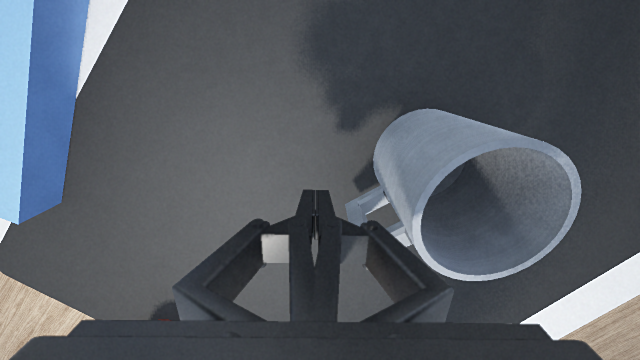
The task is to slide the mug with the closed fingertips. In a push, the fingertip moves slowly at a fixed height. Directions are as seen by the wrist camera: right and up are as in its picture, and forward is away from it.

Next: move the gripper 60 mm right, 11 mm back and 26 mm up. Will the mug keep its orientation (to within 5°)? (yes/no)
no
